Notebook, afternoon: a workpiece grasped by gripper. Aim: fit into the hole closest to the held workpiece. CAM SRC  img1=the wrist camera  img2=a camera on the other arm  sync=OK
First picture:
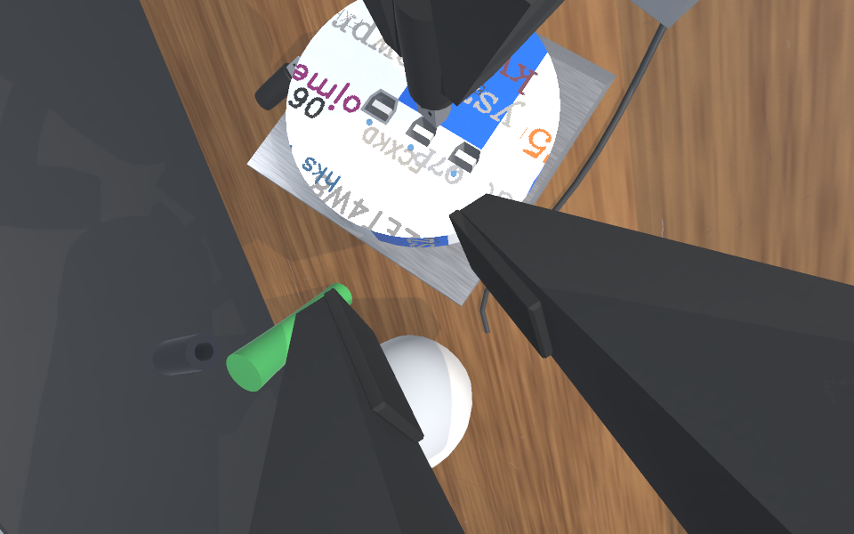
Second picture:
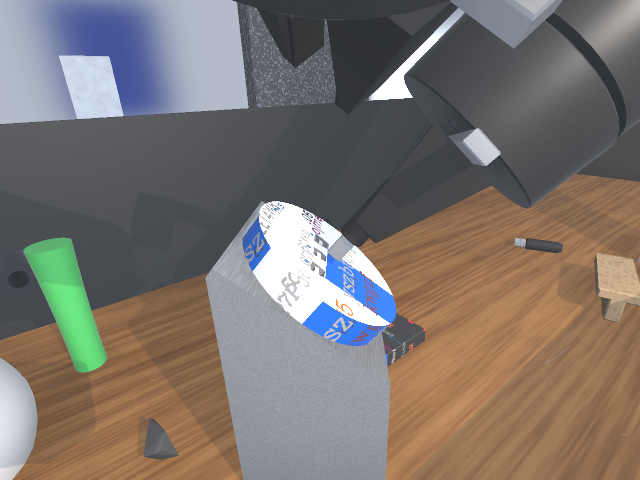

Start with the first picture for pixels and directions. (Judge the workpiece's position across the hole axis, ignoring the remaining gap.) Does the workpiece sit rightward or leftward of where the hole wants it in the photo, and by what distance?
Rightward, 4.6 mm

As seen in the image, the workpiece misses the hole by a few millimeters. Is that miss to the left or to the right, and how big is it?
To the right, 4.6 mm

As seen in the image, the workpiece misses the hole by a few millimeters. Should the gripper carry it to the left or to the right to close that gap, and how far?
To the left, 4.6 mm

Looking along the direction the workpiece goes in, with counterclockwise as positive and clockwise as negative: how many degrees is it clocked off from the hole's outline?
-12°

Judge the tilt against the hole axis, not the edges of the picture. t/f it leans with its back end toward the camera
false

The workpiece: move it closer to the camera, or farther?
Closer

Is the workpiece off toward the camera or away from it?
away
